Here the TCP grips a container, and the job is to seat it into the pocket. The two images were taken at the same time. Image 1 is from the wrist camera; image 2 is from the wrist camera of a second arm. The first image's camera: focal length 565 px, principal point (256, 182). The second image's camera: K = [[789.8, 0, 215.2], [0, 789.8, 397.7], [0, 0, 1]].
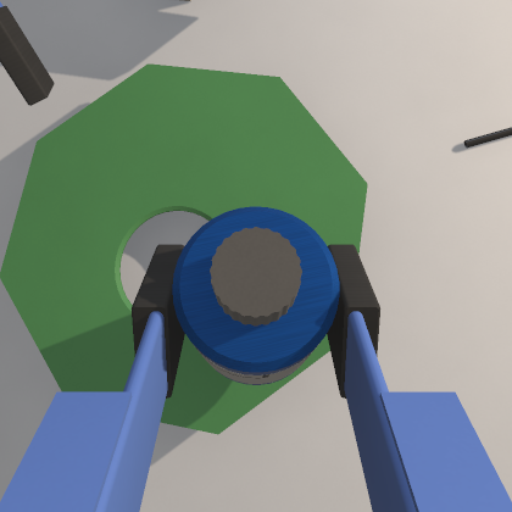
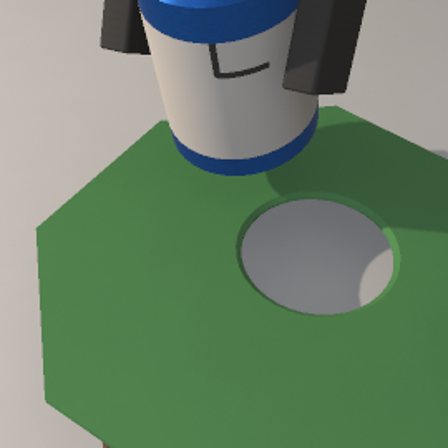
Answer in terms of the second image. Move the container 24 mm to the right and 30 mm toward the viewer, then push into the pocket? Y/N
No. Tilt the container's back end 9° to the right and 5° away from the viewer, pivoting on its leading end. Then make that move, and push it straight in.
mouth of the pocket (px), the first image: (173, 265)
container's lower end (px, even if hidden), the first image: (255, 319)
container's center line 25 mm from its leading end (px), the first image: (255, 305)
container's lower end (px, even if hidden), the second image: (245, 124)
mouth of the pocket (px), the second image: (318, 250)
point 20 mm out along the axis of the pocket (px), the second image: (328, 197)
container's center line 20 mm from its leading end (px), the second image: (236, 65)
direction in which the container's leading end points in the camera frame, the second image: [0.14, 0.45, 0.88]
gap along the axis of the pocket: 15 mm
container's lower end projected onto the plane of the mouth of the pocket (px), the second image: (242, 164)
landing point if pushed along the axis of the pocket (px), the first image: (261, 321)
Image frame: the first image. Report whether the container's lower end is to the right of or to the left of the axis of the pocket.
right
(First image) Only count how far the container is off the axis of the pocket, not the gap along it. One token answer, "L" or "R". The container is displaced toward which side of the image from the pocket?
R
